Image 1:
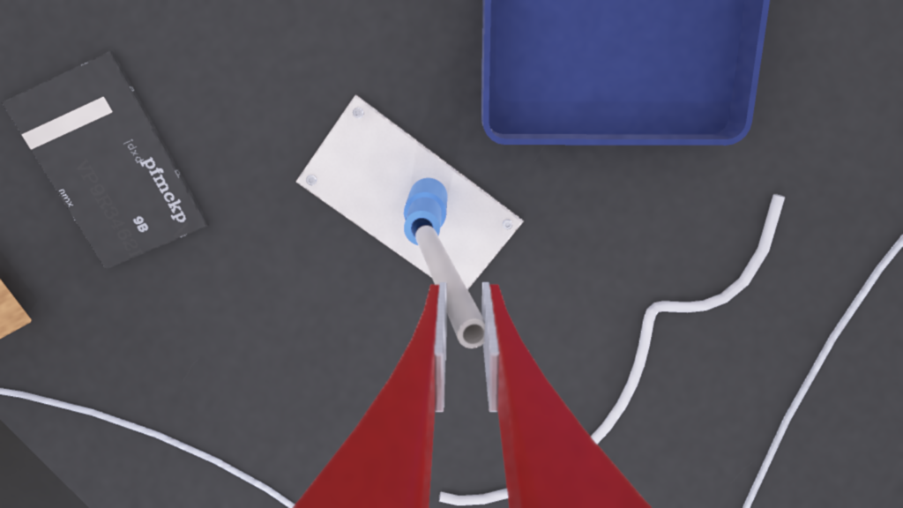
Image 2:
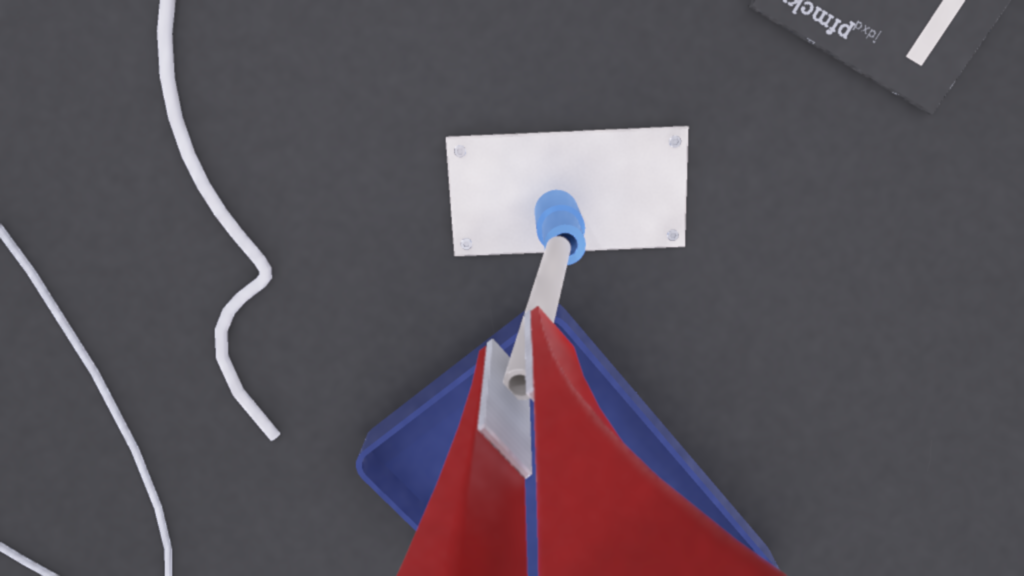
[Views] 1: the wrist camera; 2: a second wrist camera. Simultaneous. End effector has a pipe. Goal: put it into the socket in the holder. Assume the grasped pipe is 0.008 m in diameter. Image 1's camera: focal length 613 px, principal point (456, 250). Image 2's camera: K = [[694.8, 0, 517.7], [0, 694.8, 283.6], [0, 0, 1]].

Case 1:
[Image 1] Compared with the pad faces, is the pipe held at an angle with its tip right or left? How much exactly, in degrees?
11° left
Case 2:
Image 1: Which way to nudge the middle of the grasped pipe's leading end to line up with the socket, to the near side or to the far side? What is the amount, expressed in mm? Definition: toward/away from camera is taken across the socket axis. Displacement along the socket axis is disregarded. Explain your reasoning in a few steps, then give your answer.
Image 1: tip at (426, 235), socket at (421, 228)
Image 2: tip at (558, 247), socket at (564, 245)
Let g be the gap along the axis, d the offset away from image 1's camera, and s the offset to the right in image 1
s ≈ 2.1 mm
In image 1 it looks 2.4 mm out along the axis: 0.27 g + 0.96 d - 0.02 s = 2.4
In image 2 it looks 0.3 mm out along the axis: 0.26 g - 0.94 d + 0.22 s = 0.3
Solving: g = 4.3 mm, d = 1.3 mm
Final answer: 1.3 mm to the near side
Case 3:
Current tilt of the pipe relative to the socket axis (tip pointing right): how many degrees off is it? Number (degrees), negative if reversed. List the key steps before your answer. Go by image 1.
Tip at (426, 235)
50 mm back along its center line: (448, 283)
If it were straight, that would be at (418, 282)
The difference has a component of 30.4 px right
At about 3.31 px/mm, that's 30.4 / 3.31 = 9.2 mm
Its back end leans asin(9.2 / 50) = 11° that way, so its tip points left
Final answer: -11
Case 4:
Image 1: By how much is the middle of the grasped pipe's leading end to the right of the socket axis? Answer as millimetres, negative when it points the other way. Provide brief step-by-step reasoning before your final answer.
Tip at (426, 235), socket at (421, 228)
Gap along the axis ≈ 4.3 mm
Pushed straight in, it lands at (426, 232)
Its miss has a component of 5.4 px right
Scale that way ≈ 2.6 px/mm
Offset = 5.4 / 2.6 = 2.1 mm
Final answer: 2.1
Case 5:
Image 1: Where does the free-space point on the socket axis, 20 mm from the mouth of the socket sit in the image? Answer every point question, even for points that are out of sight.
(418, 243)
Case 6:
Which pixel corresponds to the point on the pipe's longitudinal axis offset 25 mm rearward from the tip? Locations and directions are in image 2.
(550, 277)
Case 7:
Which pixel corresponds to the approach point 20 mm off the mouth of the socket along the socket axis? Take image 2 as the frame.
(569, 261)
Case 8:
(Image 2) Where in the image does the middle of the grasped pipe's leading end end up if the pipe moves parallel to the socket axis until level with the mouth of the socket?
(557, 244)
